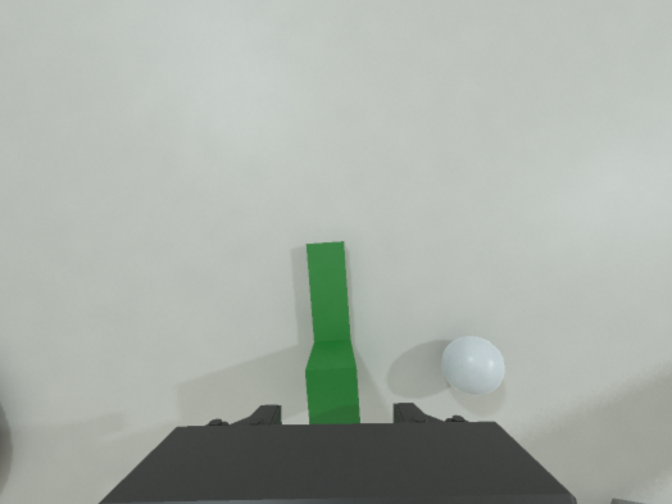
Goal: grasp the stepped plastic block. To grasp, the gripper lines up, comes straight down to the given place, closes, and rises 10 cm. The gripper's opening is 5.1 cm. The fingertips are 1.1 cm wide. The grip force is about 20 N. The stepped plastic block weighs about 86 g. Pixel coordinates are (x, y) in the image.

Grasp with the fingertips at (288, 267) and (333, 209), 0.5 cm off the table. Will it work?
No.
